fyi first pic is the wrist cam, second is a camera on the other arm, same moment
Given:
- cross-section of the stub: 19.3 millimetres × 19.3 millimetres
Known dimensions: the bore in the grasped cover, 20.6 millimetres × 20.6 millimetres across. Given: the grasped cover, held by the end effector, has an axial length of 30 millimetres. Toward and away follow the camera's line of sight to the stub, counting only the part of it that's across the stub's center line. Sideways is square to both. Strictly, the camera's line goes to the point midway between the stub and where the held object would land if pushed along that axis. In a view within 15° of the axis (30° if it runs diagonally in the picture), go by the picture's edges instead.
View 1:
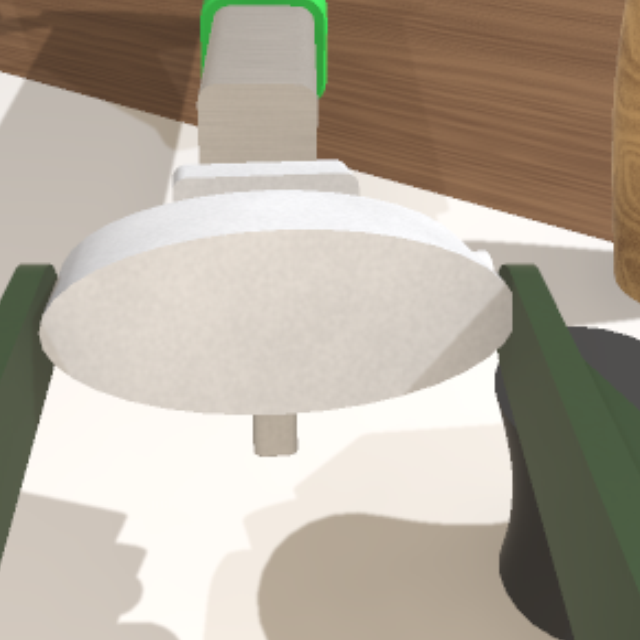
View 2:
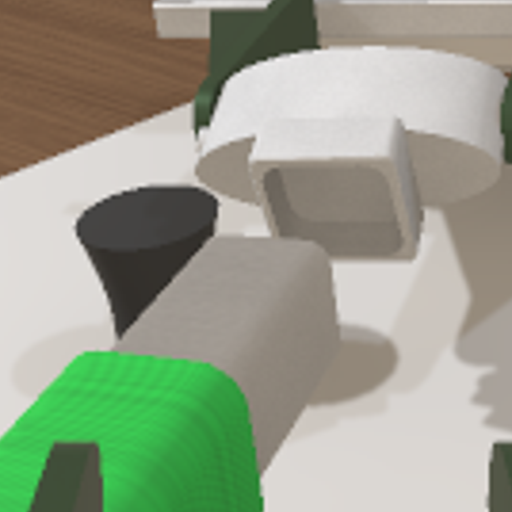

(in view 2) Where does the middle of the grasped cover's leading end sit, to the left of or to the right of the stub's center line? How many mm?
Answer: Left, 0.5 mm
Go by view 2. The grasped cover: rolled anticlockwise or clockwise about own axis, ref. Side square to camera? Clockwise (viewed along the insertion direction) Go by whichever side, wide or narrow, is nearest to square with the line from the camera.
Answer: Clockwise
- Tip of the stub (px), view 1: [257, 138]
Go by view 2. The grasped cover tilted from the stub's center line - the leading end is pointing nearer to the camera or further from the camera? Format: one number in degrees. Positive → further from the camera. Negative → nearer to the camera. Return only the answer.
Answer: 11.1
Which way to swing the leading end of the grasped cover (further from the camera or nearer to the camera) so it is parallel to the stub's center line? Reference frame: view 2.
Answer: Nearer
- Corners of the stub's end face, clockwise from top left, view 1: [196, 83], [317, 84], [316, 190], [199, 189]
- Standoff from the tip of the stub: 29.3 mm
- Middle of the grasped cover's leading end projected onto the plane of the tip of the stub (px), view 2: [263, 304]
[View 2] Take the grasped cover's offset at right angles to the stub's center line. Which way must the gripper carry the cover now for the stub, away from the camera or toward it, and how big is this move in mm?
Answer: Toward the camera, 1.9 mm.
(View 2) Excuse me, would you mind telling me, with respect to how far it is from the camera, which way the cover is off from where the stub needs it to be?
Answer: Too far from the camera
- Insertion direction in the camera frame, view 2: [-0.36, 0.37, -0.86]
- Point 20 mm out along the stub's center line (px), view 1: [252, 204]
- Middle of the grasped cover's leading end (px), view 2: [333, 212]
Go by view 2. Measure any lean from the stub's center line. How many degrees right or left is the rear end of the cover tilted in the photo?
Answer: 17.0° left.
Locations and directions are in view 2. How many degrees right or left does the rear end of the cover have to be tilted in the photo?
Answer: 17.0° right.
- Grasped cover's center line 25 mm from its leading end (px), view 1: [279, 308]
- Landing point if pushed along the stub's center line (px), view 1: [267, 144]
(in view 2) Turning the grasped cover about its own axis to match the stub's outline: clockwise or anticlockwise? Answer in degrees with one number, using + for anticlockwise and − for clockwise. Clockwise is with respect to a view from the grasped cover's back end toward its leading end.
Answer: 0.0
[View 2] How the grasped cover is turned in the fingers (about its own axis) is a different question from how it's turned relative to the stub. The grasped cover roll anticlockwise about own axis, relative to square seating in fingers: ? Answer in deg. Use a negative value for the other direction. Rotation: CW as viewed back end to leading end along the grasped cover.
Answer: 0.8
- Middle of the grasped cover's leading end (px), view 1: [261, 249]
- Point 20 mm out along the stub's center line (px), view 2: [321, 233]
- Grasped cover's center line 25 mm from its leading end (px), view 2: [358, 108]
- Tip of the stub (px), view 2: [272, 298]
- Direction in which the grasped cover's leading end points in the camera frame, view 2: [-0.20, 0.65, -0.73]
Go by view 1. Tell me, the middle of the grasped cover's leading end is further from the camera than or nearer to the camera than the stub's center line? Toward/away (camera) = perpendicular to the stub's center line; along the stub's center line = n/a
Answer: Further
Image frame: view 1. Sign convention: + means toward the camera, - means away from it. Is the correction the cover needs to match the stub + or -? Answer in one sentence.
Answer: The correction is +.
